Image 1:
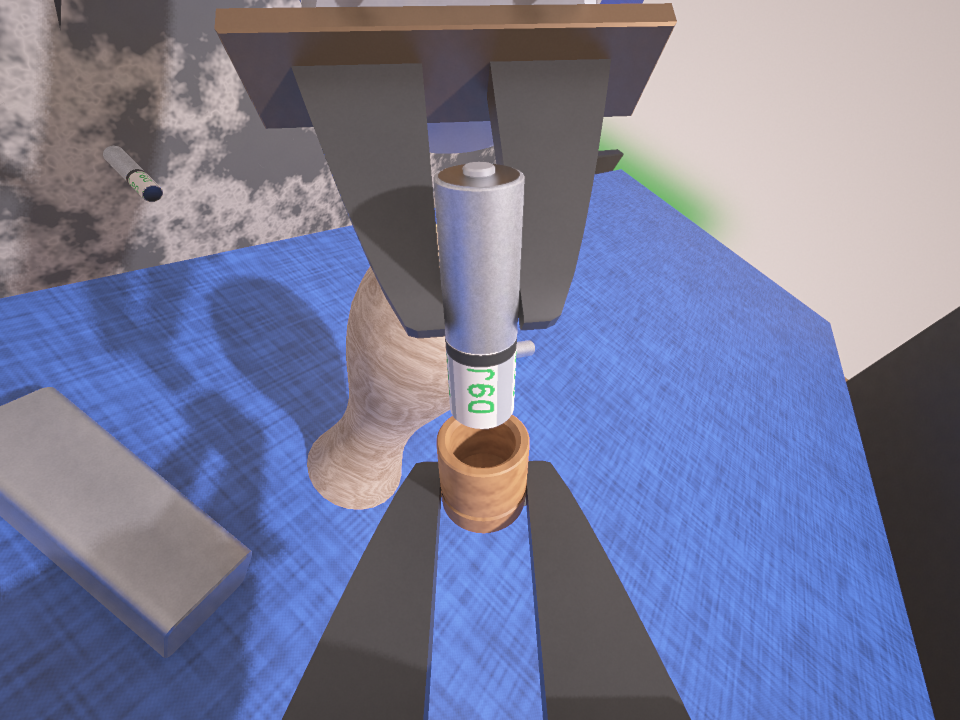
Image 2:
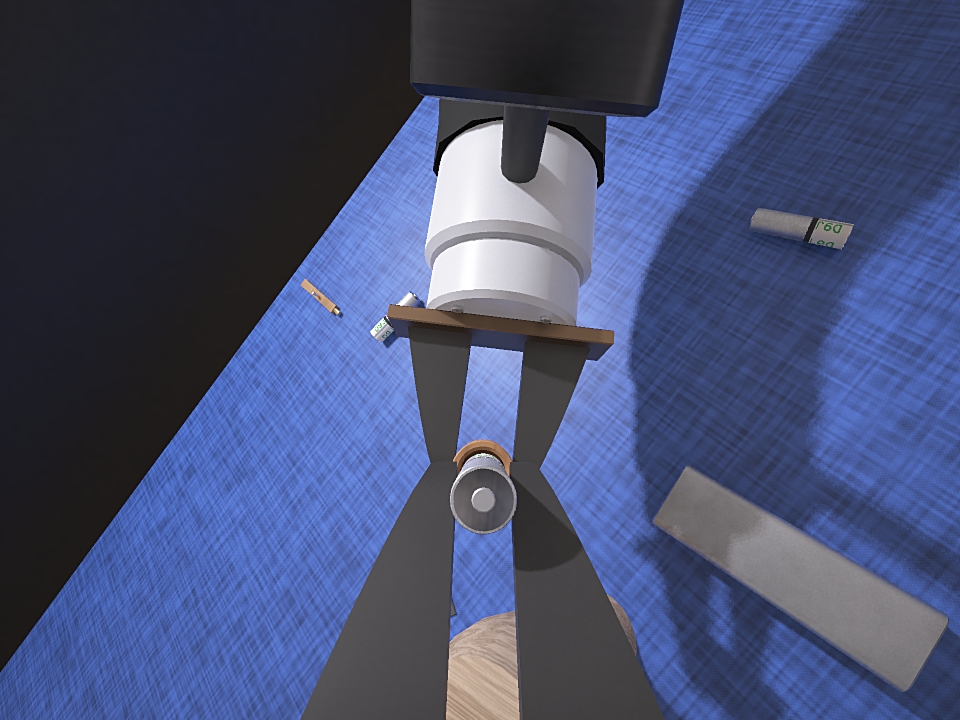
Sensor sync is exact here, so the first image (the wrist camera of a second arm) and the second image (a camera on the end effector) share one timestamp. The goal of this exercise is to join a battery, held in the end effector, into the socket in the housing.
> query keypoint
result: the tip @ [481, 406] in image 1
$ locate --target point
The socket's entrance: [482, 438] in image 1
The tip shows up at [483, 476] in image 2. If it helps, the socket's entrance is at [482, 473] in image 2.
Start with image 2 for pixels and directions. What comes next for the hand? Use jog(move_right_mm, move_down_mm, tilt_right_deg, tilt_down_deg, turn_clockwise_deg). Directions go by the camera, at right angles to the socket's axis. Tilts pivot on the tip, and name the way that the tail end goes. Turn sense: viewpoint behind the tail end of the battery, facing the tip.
jog(-0.2, 0.1, 0, 0, 0)
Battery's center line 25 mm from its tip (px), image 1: [480, 311]
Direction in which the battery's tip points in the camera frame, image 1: [0.01, 0.79, 0.61]
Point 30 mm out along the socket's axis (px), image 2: [482, 483]
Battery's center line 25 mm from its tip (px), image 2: [483, 485]
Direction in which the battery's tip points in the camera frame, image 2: [0.01, 0.16, 0.99]
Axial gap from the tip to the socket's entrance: 10.4 mm
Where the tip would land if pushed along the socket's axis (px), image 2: [483, 473]
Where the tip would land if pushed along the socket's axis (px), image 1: [482, 438]
